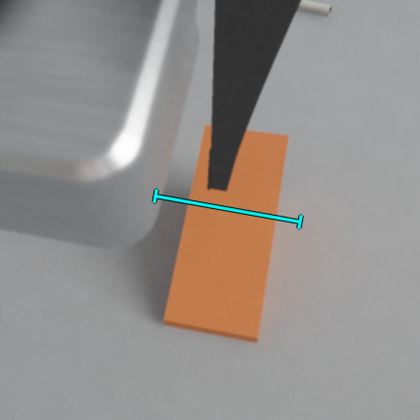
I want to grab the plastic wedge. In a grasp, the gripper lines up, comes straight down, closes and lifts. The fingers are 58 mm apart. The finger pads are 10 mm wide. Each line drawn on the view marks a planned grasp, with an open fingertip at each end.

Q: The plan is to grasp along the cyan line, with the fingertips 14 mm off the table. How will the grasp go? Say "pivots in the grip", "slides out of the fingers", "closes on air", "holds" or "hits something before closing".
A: holds
